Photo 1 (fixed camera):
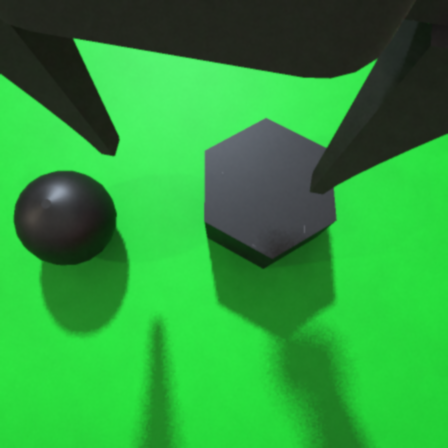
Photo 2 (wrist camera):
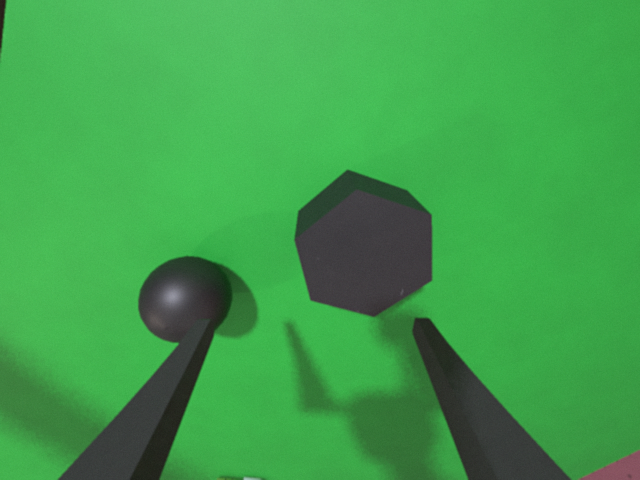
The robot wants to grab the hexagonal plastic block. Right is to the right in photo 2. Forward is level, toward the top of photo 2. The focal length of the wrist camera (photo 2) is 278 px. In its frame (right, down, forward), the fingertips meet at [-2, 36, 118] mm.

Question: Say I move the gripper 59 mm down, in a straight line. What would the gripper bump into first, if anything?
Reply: The hexagonal plastic block

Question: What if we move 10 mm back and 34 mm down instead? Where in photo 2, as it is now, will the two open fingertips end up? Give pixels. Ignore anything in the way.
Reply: [236, 292] and [391, 291]

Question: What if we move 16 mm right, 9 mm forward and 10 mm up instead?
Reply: [242, 325] and [465, 323]
